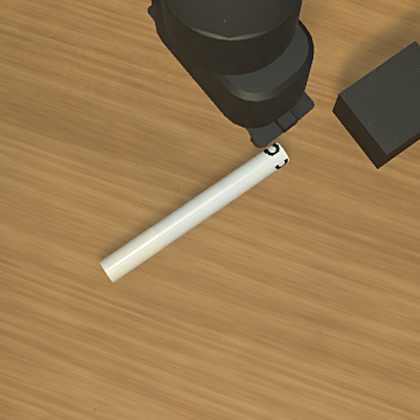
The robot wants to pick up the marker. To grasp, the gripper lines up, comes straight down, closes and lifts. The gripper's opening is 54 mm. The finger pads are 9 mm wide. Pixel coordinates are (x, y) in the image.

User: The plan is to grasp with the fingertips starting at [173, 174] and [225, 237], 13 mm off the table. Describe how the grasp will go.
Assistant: It slips out of the fingers as they lift.
